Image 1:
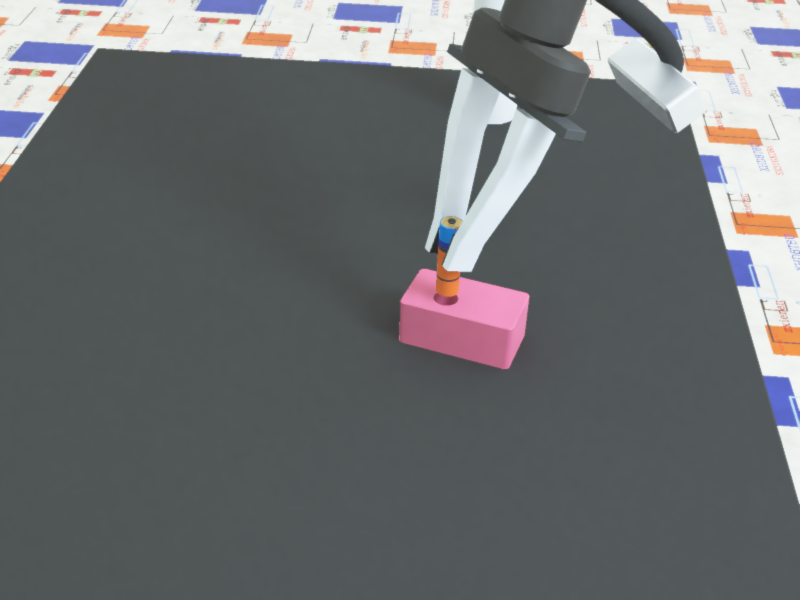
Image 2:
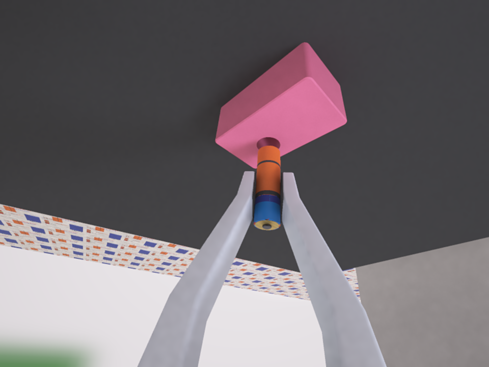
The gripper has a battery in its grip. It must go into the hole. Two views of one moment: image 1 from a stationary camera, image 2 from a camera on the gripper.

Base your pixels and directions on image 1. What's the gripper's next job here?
It's lined up and straight, so guide it straight in.
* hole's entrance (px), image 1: [445, 298]
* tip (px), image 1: [447, 290]
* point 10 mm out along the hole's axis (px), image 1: [446, 285]
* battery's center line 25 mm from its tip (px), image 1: [449, 256]
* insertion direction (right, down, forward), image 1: [-0.03, 0.80, 0.59]
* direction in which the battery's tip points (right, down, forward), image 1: [-0.03, 0.80, 0.59]
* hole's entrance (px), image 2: [268, 145]
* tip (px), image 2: [268, 152]
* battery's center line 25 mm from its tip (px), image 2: [268, 185]
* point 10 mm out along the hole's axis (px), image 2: [268, 157]
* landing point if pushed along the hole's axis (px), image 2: [269, 145]
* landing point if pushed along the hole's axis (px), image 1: [446, 298]
